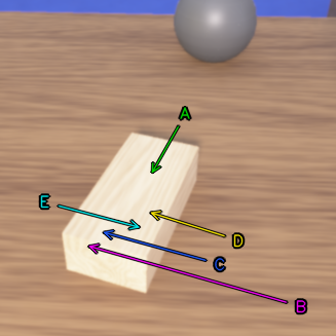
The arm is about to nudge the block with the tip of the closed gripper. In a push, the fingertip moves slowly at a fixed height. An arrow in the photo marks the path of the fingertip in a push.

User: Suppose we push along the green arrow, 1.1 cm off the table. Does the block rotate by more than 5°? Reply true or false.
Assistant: false
